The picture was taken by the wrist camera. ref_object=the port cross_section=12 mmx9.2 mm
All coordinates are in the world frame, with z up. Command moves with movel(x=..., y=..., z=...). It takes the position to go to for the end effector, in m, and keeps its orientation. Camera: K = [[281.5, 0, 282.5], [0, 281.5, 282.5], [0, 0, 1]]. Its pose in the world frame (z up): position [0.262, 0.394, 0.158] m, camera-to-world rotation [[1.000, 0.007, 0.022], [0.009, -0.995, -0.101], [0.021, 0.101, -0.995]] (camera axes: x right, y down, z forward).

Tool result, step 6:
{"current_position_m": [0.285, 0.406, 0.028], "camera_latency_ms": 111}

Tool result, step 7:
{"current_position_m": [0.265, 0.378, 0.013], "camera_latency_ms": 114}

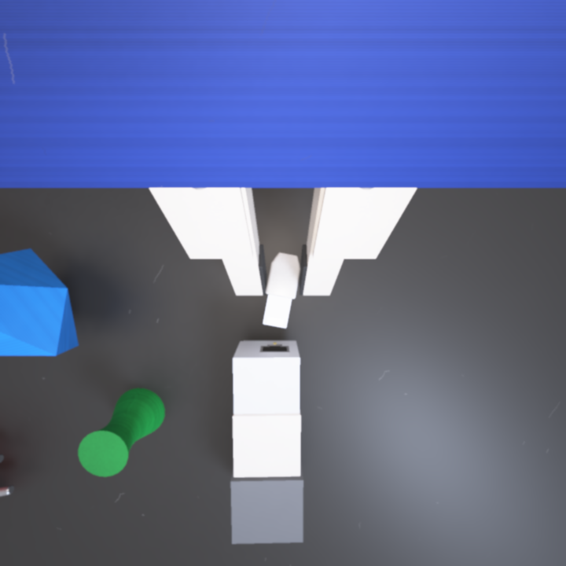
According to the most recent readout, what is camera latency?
114 ms

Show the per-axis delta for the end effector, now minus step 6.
[-0.020, -0.028, -0.015]
